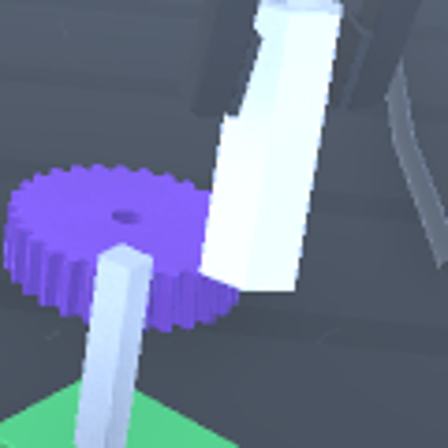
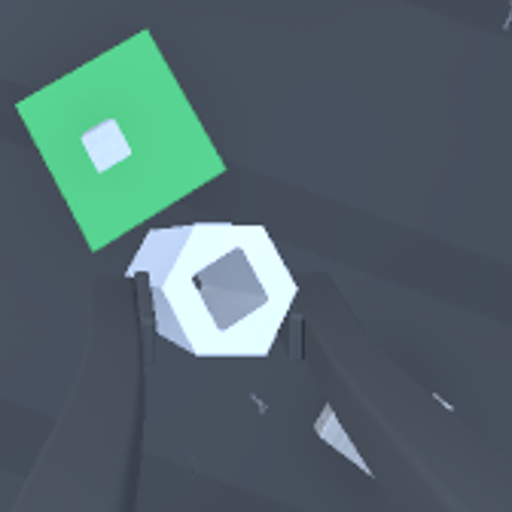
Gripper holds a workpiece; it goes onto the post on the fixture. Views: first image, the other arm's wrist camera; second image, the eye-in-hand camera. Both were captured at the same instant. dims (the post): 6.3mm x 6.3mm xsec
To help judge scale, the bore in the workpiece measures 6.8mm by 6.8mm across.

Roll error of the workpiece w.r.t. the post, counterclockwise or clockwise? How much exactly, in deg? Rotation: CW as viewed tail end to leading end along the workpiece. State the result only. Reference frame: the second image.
1 degree clockwise

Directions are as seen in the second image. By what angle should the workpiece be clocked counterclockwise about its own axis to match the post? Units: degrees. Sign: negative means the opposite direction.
1
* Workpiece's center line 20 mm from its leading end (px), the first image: (268, 147)

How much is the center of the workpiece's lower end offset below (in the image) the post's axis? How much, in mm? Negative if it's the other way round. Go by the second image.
19.3

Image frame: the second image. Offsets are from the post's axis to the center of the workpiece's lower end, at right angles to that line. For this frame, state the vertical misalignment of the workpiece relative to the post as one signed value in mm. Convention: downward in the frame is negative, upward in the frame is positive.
-19.3 mm
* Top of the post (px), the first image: (126, 256)

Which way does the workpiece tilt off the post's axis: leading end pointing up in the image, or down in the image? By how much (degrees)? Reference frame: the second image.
7 degrees down

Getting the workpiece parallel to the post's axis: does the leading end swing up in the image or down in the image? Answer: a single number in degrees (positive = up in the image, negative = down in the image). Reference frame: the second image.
7

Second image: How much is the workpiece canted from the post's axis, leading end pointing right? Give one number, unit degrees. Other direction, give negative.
-4
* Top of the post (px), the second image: (106, 146)
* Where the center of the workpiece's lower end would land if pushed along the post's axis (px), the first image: (240, 315)
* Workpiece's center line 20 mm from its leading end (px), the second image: (196, 282)
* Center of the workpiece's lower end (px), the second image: (174, 278)
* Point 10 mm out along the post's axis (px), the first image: (134, 201)
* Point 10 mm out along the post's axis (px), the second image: (107, 148)
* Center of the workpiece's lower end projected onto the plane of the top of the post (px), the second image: (170, 271)
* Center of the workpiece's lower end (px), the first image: (248, 274)
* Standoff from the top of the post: 7.1 mm

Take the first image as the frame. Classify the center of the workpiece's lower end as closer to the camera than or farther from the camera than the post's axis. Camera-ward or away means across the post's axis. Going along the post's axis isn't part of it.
Closer

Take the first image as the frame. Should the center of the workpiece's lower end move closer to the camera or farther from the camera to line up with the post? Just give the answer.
Farther
